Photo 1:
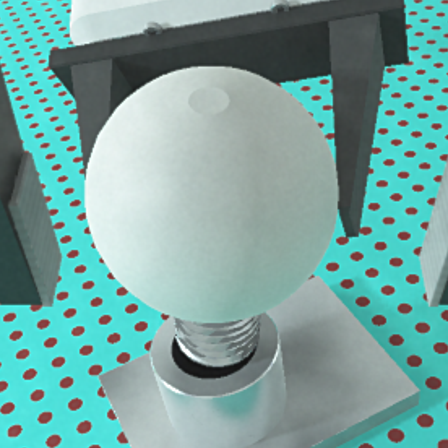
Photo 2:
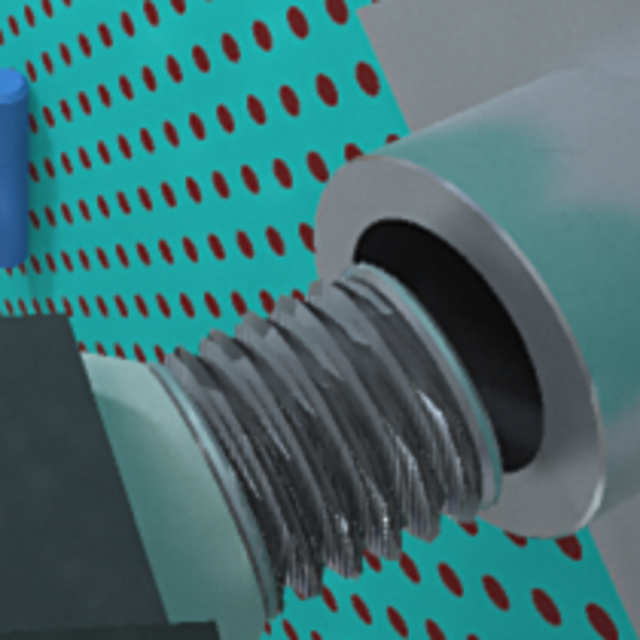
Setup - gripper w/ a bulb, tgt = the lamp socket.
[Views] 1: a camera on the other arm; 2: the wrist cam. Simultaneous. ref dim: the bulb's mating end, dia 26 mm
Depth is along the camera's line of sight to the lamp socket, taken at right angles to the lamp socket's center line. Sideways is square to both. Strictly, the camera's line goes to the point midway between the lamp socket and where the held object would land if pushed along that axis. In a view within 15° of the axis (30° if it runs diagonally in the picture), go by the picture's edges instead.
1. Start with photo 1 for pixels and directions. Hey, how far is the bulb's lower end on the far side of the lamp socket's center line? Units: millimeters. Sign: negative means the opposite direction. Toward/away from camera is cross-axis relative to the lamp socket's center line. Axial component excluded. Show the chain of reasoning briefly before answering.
Photo 1: leading end at (218,331), lamp socket at (214,344)
Photo 2: leading end at (424,379), lamp socket at (440,343)
Let g be the gap along the axis, d the offset away from photo 1's camera, and s the offset to the right in photo 1
s ≈ 2.0 mm
In photo 1 it looks 3.4 mm out along the axis: 0.66 g + 0.75 d = 3.4
In photo 2 it looks 3.2 mm out along the axis: 0.85 g - 0.46 d + 0.26 s = 3.2
Solving: g = 3.8 mm, d = 1.2 mm
Answer: 1.2
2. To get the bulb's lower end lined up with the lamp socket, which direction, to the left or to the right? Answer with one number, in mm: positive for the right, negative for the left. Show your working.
Leading end at (218,331), lamp socket at (214,344)
Gap along the axis ≈ 3.8 mm
Pushed straight in, it lands at (219,339)
Its miss has a component of 6.5 px to the right
Scale that way ≈ 3.28 px/mm
Offset = 6.5 / 3.28 = 2.0 mm
Answer: -2.0
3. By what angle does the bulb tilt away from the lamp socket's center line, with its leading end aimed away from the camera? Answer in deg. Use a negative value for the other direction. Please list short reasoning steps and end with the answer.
If it were straight, the bulb would be seen about 42° from end-on
It's seen about 32° from end-on
Its tail end leans 42 - 32 = 10° nearer to the camera, so its leading end points further from the camera
Answer: 10
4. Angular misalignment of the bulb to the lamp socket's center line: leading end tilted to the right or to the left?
Left
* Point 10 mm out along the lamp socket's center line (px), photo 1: (209,322)
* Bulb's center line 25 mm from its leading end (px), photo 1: (216,283)
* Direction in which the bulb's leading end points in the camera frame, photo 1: [-0.01, 0.55, 0.83]
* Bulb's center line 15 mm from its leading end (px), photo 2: (294,443)
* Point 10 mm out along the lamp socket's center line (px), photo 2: (363,382)
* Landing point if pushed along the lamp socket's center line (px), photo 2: (453,364)
